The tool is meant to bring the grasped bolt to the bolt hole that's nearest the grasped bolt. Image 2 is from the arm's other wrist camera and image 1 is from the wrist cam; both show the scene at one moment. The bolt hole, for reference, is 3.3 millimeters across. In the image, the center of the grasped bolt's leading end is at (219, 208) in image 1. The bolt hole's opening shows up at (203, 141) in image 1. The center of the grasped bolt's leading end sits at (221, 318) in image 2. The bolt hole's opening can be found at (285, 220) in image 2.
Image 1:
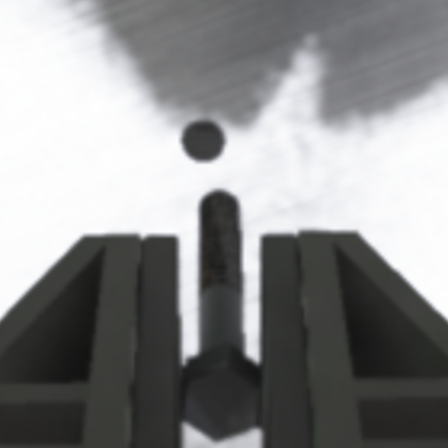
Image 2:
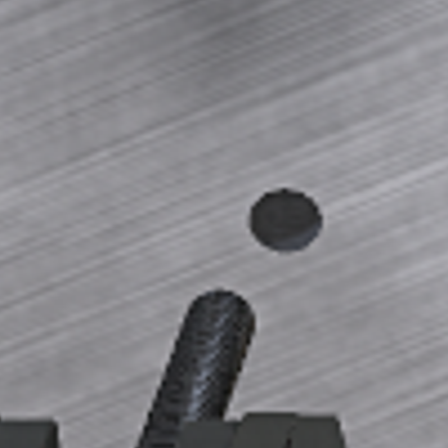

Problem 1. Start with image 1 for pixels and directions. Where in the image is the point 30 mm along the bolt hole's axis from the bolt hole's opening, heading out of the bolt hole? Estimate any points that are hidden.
(160, 319)
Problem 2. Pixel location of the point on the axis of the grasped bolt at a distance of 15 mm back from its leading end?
(220, 307)
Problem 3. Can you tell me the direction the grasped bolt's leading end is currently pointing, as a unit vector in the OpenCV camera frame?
[-0.01, -0.44, 0.90]
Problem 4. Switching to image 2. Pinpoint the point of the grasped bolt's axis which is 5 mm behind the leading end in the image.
(201, 376)
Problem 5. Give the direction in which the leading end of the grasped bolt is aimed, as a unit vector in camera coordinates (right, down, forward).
[0.00, -0.40, 0.92]
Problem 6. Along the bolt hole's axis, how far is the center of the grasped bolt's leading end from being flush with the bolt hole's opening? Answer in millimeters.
10 mm
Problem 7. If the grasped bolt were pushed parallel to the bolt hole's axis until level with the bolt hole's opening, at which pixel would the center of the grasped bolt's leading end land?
(240, 205)
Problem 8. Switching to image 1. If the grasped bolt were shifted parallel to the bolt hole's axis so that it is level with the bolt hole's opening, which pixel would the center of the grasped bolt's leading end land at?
(230, 154)
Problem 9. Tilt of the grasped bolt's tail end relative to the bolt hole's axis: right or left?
Right
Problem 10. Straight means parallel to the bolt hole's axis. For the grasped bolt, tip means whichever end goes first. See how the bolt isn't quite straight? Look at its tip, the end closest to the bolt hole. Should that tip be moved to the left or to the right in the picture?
Right
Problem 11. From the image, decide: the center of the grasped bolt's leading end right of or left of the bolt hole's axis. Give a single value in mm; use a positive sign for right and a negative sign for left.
2
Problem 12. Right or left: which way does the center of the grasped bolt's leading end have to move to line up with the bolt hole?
Left
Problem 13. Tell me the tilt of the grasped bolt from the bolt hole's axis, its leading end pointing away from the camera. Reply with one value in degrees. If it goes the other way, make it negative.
-1
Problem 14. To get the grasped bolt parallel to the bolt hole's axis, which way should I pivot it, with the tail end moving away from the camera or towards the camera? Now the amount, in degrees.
1° towards
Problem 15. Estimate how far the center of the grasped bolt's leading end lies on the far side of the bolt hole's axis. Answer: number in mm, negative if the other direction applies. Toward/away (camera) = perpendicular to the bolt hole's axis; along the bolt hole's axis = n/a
0
